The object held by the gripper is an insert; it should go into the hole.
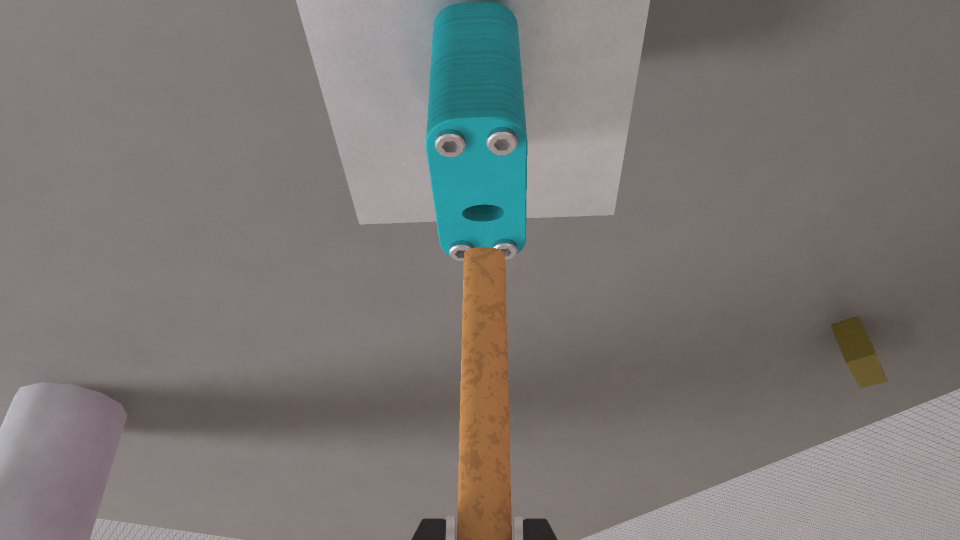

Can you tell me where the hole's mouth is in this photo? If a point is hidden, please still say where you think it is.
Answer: x=483, y=213
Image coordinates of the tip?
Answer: x=484, y=253
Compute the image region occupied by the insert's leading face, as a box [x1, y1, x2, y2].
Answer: [464, 247, 504, 260]
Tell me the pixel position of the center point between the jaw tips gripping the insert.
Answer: x=484, y=536
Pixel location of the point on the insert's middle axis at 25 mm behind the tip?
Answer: x=484, y=357
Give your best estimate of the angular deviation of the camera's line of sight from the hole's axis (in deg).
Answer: 47 degrees
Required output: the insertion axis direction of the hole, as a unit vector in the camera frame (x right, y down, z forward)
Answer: [-0.01, -0.78, 0.62]
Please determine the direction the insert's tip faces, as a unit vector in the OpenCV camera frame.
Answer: [0.00, -0.79, 0.61]
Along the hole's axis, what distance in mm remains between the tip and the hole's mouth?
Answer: 16.0 mm
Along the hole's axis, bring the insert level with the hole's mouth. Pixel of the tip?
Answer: x=483, y=199
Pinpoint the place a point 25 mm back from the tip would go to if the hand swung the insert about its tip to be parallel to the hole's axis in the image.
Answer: x=486, y=356
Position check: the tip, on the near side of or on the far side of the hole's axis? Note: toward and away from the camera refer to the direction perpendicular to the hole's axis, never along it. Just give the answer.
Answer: Near side
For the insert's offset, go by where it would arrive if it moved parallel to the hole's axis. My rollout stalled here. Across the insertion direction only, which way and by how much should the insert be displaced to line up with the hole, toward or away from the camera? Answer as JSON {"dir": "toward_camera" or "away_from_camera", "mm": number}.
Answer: {"dir": "away_from_camera", "mm": 4.6}
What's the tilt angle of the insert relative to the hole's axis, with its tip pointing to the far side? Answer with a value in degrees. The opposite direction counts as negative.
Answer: -1
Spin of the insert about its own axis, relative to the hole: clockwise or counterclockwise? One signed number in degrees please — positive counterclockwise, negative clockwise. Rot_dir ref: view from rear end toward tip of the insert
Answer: -2
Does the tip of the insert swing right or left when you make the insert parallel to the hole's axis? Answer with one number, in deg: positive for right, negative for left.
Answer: -1
